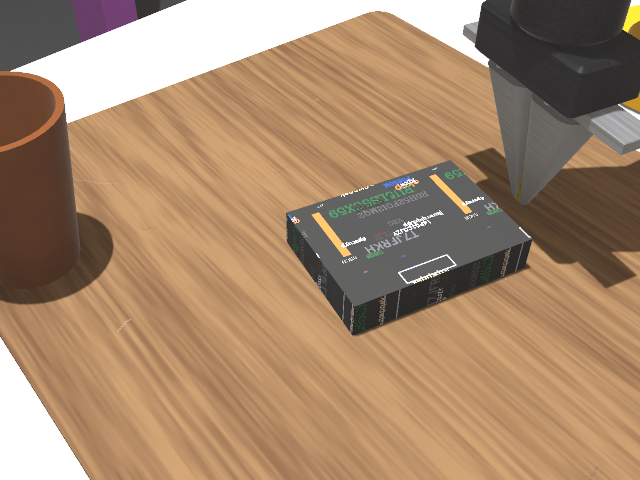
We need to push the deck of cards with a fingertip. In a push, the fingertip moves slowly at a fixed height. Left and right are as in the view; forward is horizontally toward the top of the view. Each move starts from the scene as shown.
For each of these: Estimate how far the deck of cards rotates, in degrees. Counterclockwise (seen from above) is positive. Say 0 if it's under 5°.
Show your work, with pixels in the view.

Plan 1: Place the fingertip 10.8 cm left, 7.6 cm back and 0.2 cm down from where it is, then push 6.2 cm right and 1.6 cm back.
Center of mass: (405, 240)
Path: (309, 311) to (453, 339)
Looking along the push, its line passes 5.4 cm right of the center of mass.
Pushing on the right turns it counterclockwise.
Answer: 33

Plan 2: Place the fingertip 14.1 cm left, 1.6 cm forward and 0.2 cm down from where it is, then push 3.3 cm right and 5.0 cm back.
Center of mass: (405, 240)
Path: (248, 181) to (310, 246)
Looking along the push, its line passes 3.9 cm right of the center of mass.
Pushing on the right turns it counterclockwise.
Answer: 17

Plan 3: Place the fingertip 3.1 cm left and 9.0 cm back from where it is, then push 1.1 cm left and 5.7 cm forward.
Center of mass: (405, 240)
Path: (487, 333) to (446, 242)
Looking along the push, its line passes 1.9 cm right of the center of mass.
Pushing on the right turns it counterclockwise.
Answer: 23
